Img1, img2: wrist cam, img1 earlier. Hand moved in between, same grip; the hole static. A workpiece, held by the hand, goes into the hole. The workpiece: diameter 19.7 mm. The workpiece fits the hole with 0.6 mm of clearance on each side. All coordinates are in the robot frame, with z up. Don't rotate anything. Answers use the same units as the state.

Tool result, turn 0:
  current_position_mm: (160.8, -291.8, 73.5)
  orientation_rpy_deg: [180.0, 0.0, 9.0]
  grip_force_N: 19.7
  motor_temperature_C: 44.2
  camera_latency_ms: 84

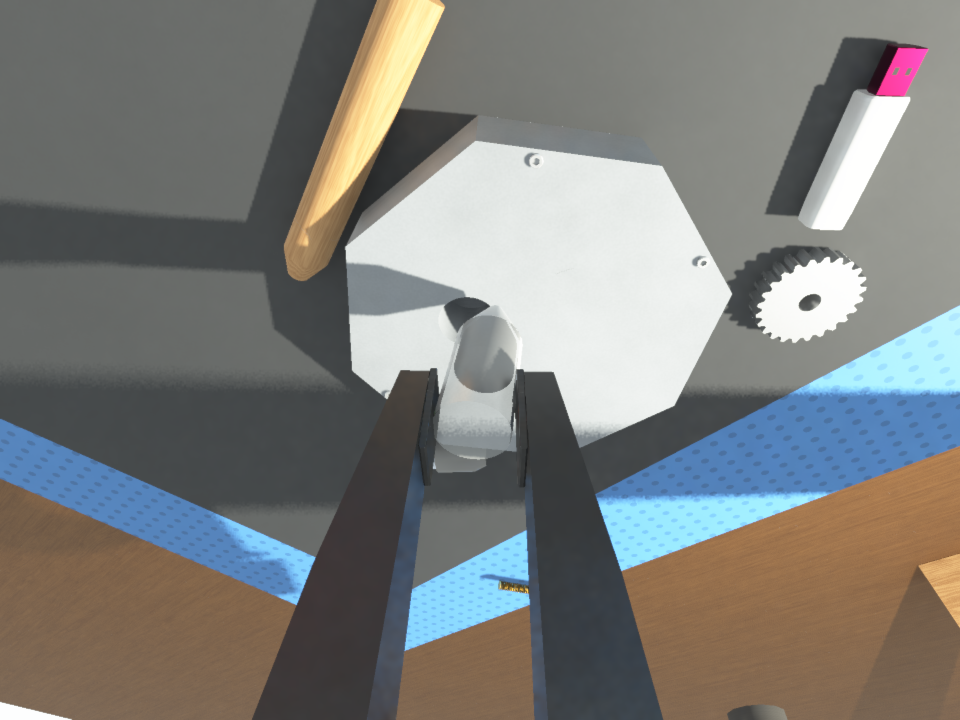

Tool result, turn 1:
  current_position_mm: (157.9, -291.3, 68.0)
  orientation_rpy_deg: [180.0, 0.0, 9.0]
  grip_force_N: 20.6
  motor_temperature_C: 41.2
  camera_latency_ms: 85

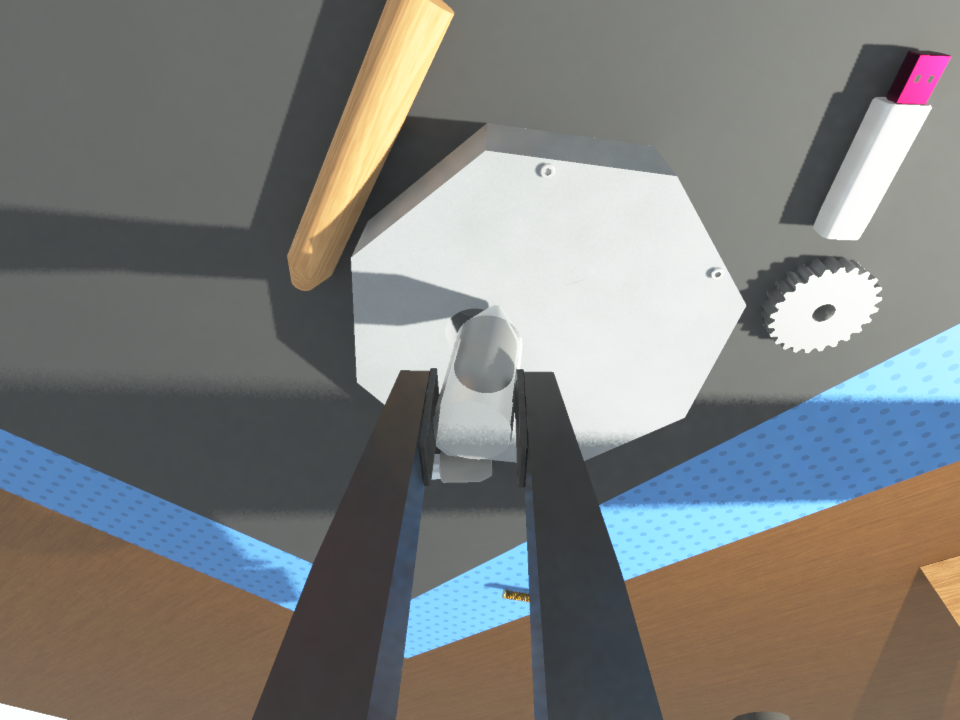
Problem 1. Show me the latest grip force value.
20.6 N

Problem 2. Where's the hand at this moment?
(157.9, -291.3, 68.0)
